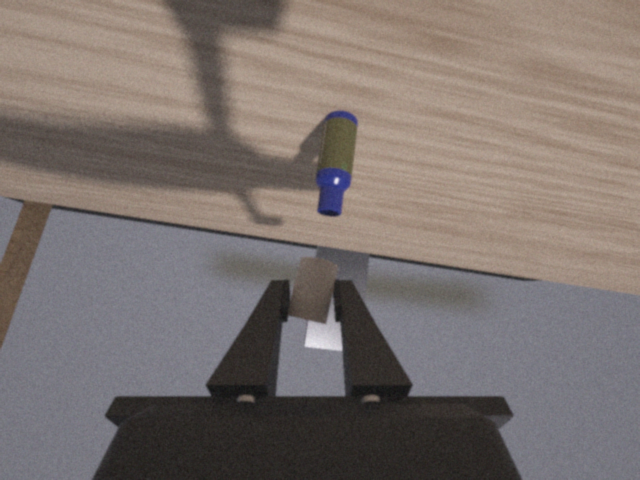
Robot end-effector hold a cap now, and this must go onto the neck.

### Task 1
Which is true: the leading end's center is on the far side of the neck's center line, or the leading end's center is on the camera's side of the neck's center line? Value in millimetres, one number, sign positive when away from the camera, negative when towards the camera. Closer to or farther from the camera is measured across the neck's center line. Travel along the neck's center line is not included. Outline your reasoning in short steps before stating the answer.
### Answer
Leading end at [319, 262], neck at [329, 213]
Gap along the axis ≈ 25.3 mm
Pushed straight on, it lands at [326, 213]
Its miss has a component of 0.3 px away from the camera
Scale that way ≈ 0.63 px/mm
Offset = 0.3 / 0.63 = 0.5 mm
Final answer: 0.5

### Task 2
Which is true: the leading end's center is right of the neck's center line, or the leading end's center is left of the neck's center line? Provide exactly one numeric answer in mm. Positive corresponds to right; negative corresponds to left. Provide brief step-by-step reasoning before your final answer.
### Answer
Leading end at [319, 262], neck at [329, 213]
Gap along the axis ≈ 25.3 mm
Pushed straight on, it lands at [326, 213]
Its miss has a component of 3.0 px left
Scale that way ≈ 1.99 px/mm
Offset = 3.0 / 1.99 = 1.5 mm
Final answer: -1.5

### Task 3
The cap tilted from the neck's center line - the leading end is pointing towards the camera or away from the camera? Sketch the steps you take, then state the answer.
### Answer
If it were straight, the cap would be seen about 83° from end-on
It's seen about 78° from end-on
Its tail end leans 83 - 78 = 5° towards the camera, so its leading end points away from the camera
Final answer: Away

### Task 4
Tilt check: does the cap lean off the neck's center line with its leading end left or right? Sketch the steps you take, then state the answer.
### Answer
Leading end at [319, 262]
20 mm back along its center line: [309, 303]
If it were straight, that would be at [313, 304]
The difference has a component of 3.8 px left
At about 2.15 px/mm, that's 3.8 / 2.15 = 1.8 mm
Its tail end leans asin(1.8 / 20) = 5° that way, so its leading end points right
Final answer: Right
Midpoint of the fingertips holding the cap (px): [311, 286]
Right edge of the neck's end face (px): [341, 214]
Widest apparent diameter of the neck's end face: 25 px
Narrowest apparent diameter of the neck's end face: 8 px
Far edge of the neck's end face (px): [328, 216]
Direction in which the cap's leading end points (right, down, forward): [0.22, -0.94, 0.27]
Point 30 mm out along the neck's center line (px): [321, 272]
